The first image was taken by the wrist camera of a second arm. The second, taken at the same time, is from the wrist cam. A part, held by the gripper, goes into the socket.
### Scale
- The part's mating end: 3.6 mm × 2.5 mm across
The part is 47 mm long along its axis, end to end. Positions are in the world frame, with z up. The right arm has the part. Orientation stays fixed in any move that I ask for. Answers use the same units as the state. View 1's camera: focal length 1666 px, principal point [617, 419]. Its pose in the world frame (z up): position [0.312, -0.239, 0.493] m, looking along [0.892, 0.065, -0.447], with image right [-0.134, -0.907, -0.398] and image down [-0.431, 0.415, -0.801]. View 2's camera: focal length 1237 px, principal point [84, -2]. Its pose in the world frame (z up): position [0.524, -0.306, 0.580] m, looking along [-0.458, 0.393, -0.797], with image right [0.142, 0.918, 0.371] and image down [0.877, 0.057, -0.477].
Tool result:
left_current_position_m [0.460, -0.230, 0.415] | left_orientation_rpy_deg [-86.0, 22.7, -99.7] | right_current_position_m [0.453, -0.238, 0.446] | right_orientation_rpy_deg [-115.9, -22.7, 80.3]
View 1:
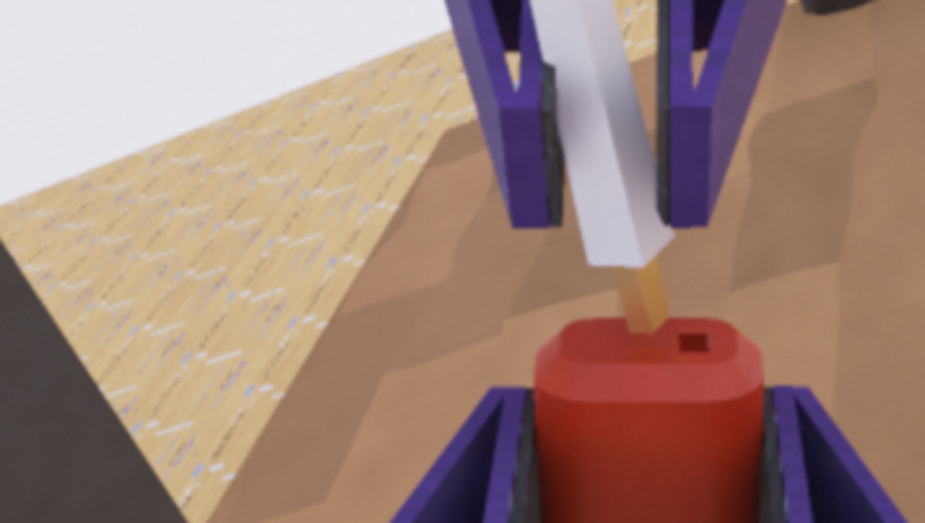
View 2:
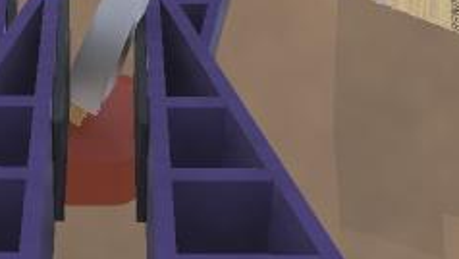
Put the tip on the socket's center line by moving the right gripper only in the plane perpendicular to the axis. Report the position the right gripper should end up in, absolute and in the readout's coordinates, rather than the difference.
[0.451, -0.241, 0.444]
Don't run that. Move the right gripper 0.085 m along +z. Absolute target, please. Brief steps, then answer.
Now at [0.453, -0.238, 0.446]
Move by [0.000, 0.000, 0.085]
x: 0.453 + 0.000 = 0.453
y: -0.238 + 0.000 = -0.238
z: 0.446 + 0.085 = 0.531
Final answer: [0.453, -0.238, 0.531]
